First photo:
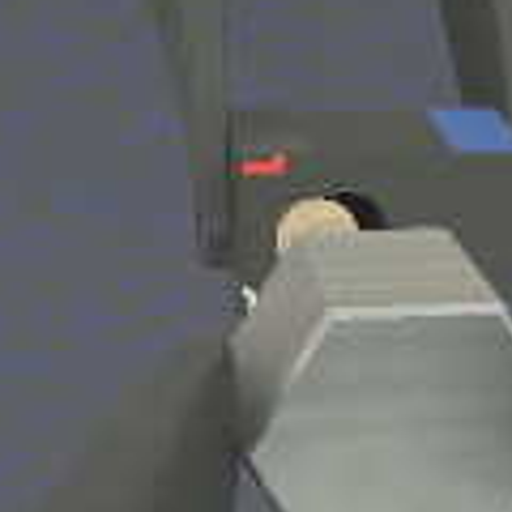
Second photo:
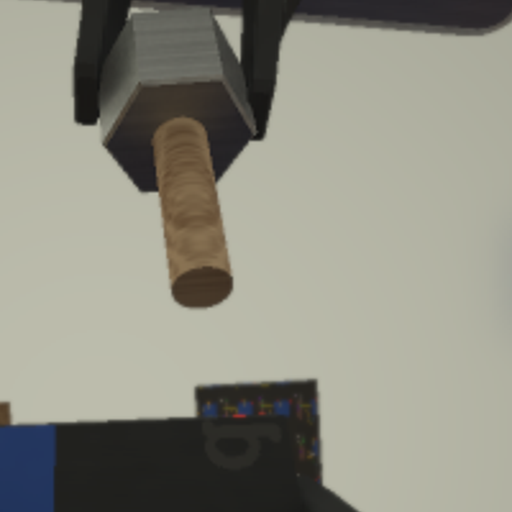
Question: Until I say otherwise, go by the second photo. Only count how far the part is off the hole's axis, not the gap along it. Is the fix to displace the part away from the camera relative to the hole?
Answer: Yes
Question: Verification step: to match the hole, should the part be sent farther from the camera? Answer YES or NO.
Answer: YES
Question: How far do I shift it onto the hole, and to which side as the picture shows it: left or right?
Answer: 5.6 mm to the left
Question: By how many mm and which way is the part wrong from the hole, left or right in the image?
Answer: 5.6 mm right
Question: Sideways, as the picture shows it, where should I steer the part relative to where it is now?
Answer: Further left
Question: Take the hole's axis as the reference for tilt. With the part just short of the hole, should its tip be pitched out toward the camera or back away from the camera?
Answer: Out toward the camera
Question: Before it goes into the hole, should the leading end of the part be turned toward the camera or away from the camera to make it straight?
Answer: toward
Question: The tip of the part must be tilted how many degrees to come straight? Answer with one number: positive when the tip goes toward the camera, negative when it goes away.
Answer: +2.7°
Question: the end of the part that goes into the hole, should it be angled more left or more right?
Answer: left
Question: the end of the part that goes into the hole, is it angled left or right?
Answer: right
